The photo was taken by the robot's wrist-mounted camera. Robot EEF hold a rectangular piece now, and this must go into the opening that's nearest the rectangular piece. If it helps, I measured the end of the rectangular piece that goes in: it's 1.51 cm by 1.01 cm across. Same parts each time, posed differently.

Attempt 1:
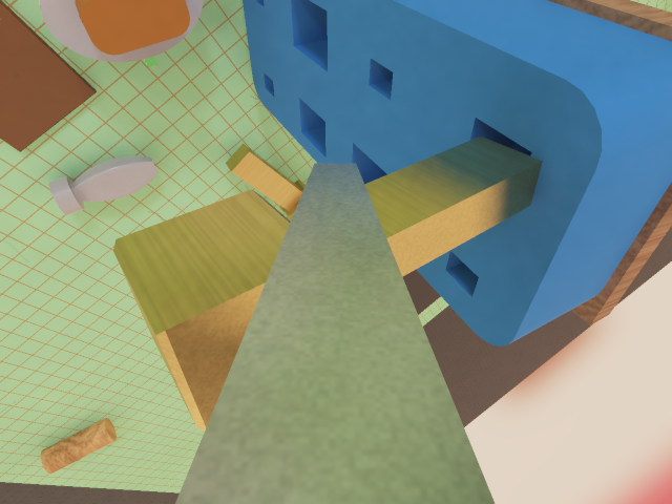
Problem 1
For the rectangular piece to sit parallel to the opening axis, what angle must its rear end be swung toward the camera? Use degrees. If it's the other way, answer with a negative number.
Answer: -6
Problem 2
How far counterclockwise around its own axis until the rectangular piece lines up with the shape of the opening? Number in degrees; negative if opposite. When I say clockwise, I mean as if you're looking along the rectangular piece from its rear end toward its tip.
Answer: -7
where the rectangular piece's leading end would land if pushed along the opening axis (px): (509, 168)

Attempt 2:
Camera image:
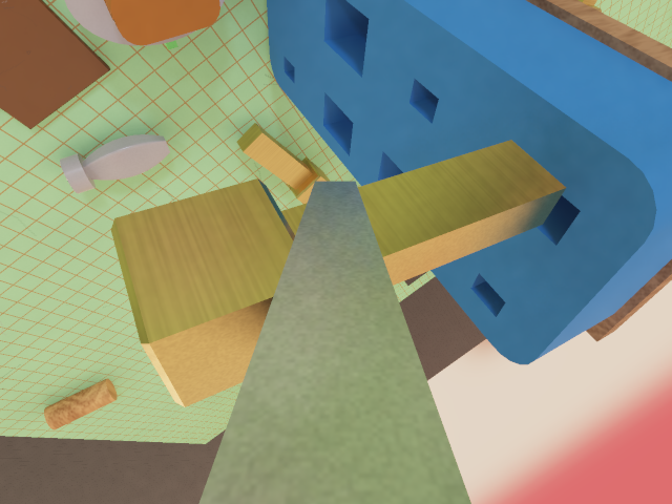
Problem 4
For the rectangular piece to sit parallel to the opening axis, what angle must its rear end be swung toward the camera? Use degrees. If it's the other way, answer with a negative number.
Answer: +1
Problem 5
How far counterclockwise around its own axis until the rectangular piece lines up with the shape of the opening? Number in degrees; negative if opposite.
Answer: +1
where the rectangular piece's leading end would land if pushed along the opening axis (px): (563, 167)

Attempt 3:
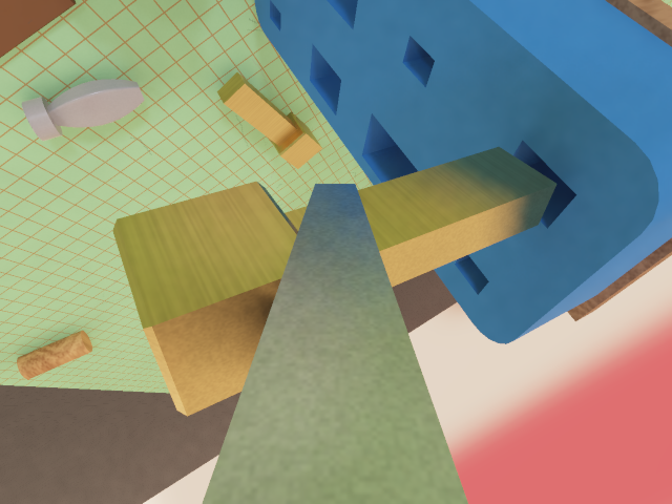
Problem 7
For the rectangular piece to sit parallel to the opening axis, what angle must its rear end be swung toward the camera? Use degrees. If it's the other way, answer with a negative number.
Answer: -3
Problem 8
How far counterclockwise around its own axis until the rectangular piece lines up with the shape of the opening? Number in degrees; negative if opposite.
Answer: -14
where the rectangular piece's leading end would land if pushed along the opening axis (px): (539, 176)

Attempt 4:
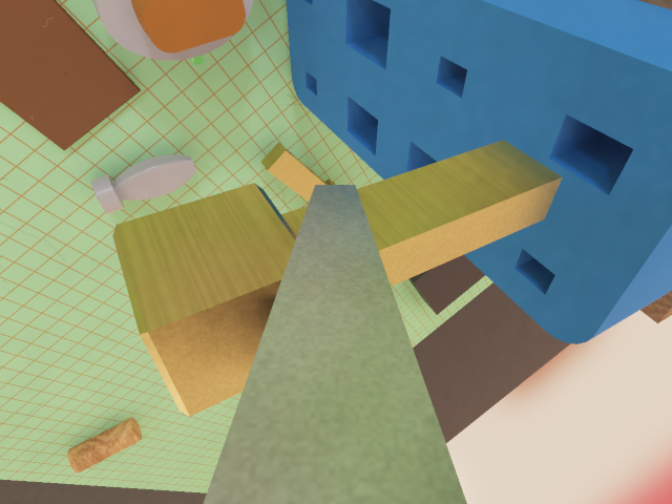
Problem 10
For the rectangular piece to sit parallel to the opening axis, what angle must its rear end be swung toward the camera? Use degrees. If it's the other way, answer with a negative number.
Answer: 0
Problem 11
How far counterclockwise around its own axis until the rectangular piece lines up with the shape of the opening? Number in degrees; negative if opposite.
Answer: 0
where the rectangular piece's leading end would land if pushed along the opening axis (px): (587, 154)

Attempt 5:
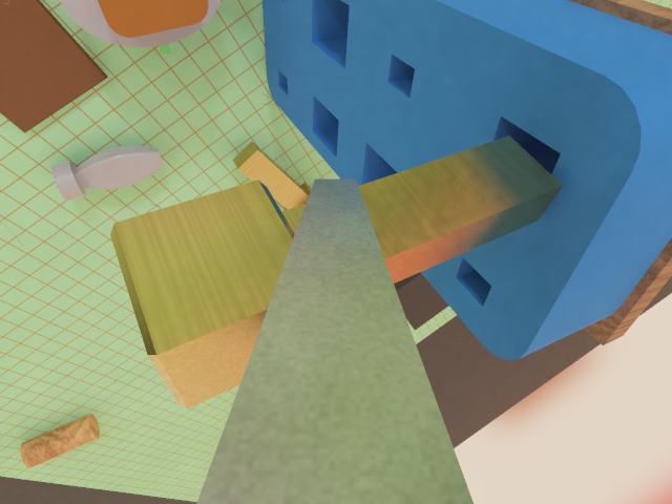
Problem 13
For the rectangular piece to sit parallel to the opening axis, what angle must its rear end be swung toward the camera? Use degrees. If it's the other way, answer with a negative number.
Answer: 0
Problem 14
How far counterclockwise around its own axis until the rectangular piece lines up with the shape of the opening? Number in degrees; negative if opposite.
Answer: +11
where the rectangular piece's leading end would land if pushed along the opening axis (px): (531, 176)

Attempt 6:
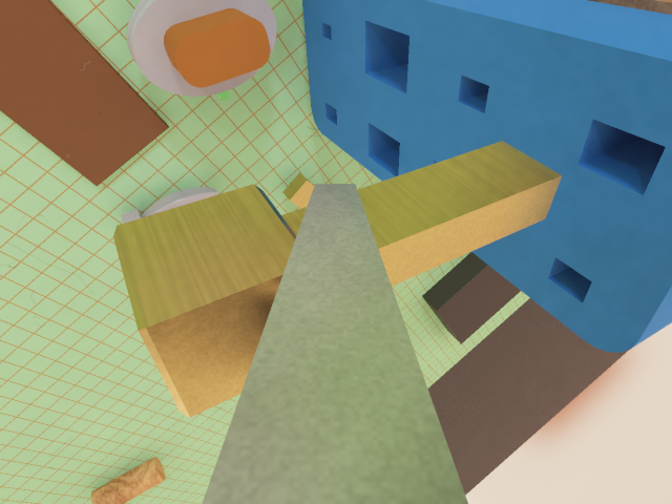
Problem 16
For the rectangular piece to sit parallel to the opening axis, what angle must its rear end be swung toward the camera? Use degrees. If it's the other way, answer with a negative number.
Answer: 0
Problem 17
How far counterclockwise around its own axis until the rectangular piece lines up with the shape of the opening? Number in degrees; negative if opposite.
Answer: +3
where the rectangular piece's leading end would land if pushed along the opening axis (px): (608, 146)

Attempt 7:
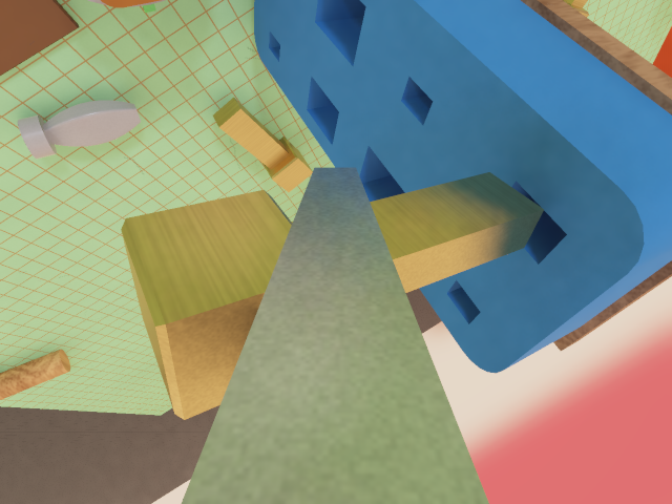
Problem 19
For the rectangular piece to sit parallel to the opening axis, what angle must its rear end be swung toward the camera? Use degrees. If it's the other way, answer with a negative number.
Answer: -4
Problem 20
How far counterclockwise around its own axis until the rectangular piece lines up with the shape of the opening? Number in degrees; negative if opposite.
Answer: -13
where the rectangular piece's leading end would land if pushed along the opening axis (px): (527, 201)

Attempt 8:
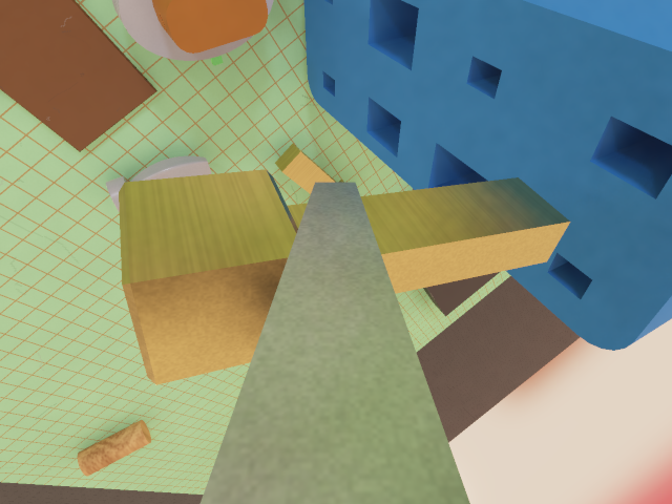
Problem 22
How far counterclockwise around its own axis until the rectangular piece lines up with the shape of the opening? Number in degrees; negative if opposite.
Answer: 0
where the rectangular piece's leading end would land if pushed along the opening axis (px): (617, 181)
